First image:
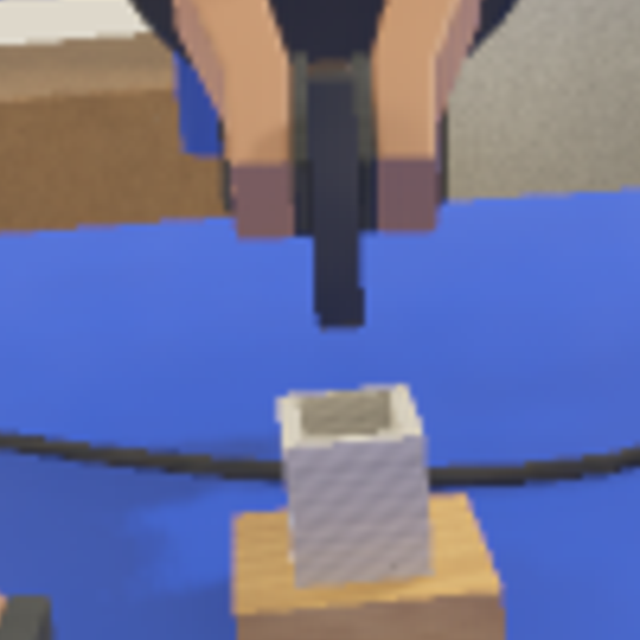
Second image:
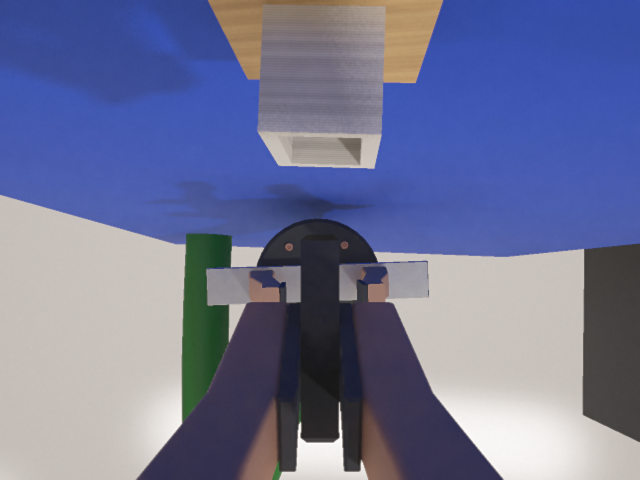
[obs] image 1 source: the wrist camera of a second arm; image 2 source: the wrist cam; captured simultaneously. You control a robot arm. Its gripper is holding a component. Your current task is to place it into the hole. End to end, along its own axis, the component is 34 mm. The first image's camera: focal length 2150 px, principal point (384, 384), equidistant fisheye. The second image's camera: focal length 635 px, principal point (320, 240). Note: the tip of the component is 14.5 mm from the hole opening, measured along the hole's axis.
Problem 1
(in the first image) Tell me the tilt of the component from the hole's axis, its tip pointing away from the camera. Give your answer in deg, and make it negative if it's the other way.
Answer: 0

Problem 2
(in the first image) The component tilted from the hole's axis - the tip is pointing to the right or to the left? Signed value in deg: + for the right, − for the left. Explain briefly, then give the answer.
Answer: Tip at (339, 319)
30 mm back along its center line: (331, 98)
If it were straight, that would be at (322, 98)
The difference has a component of 8.4 px to the right
At about 7.54 px/mm, that's 8.4 / 7.54 = 1.1 mm
Its back end leans asin(1.1 / 30) = 2° that way, so its tip points to the left
Answer: -2

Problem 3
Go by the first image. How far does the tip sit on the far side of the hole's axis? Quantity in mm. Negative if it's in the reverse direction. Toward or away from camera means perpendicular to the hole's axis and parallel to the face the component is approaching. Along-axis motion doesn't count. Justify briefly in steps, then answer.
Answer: The first image: tip at (339, 319), hole at (347, 414)
The second image: tip at (320, 237), hole at (323, 152)
Let g be the gap along the axis, d the offset away from the first image's camera, and s the offset to the right in the first image
s ≈ -0.1 mm
In the first image it looks 13.0 mm out along the axis: 0.97 g + 0.25 d = 13.0
In the second image it looks 15.0 mm out along the axis: 0.98 g - 0.2 d = 15.0
Solving: g = 14.5 mm, d = -4.1 mm
Answer: -4.1

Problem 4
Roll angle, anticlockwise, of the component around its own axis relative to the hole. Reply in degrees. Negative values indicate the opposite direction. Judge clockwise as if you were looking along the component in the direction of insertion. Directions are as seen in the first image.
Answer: -3

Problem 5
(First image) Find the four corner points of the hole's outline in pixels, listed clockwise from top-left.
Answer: (297, 398), (388, 390), (401, 431), (303, 440)

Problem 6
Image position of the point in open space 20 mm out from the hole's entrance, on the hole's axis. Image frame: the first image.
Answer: (336, 273)

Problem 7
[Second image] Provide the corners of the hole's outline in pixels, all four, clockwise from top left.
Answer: (277, 136), (362, 138), (360, 165), (291, 163)

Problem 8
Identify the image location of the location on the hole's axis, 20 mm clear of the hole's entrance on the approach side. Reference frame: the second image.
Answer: (318, 267)

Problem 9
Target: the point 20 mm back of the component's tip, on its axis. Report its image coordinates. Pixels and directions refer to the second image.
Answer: (320, 350)

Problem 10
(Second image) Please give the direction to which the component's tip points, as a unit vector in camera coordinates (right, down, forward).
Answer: [0.00, -1.00, 0.06]

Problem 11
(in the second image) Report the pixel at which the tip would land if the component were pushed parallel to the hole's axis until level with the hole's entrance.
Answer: (322, 157)

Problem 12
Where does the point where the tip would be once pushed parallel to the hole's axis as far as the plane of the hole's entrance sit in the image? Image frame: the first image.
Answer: (348, 422)

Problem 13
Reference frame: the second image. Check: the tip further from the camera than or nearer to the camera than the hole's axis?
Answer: further

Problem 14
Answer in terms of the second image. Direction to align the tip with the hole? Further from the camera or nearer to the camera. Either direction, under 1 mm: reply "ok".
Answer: nearer
